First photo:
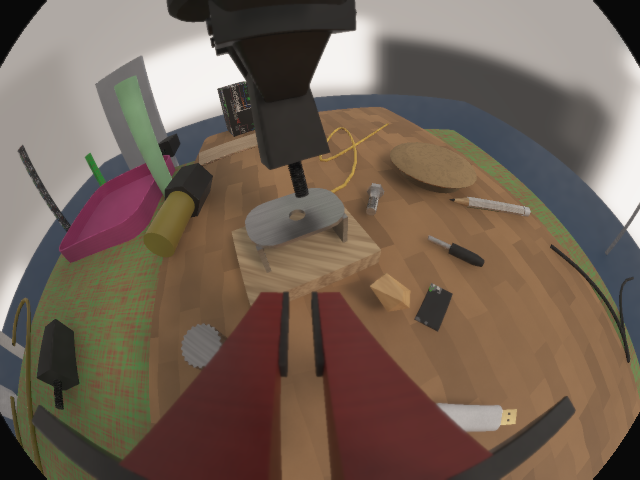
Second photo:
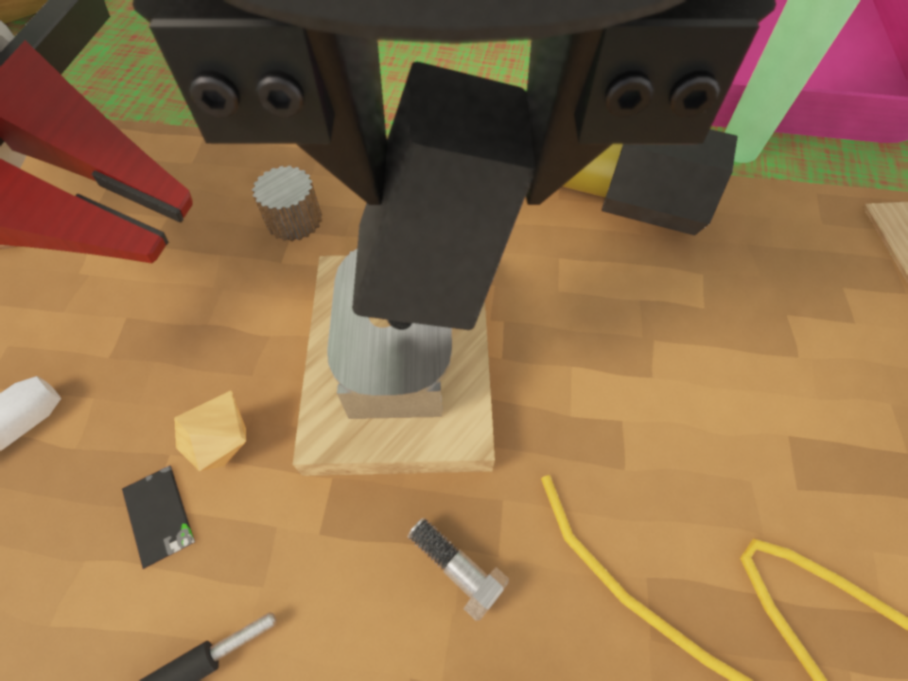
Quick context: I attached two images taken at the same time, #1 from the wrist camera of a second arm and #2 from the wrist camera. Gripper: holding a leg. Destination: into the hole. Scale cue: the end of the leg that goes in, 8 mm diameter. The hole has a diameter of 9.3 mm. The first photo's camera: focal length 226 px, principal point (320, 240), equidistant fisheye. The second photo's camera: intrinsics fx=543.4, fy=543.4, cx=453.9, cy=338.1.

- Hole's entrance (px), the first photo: (297, 214)
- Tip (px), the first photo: (302, 195)
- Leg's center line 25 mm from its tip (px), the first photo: (291, 151)
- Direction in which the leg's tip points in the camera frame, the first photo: [0.19, 0.82, 0.54]
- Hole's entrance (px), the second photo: (383, 314)
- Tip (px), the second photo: (399, 319)
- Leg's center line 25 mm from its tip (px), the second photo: (418, 266)
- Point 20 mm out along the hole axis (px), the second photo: (375, 275)
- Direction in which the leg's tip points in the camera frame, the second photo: [-0.27, 0.50, 0.82]
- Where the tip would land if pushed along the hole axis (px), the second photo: (401, 332)
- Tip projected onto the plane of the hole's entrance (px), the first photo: (303, 205)
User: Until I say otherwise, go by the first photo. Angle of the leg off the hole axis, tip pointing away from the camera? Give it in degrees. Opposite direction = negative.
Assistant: -15
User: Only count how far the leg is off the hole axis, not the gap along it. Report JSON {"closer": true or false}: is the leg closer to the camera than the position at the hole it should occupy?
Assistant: {"closer": false}
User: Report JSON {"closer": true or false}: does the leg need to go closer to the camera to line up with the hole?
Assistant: {"closer": true}
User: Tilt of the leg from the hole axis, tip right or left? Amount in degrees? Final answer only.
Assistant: 5° right
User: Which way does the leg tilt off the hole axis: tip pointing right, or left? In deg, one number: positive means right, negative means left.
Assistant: 5
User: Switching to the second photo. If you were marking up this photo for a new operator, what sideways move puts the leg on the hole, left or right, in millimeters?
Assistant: Left, 4 mm
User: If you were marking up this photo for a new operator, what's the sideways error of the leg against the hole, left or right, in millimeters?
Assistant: Right, 4 mm
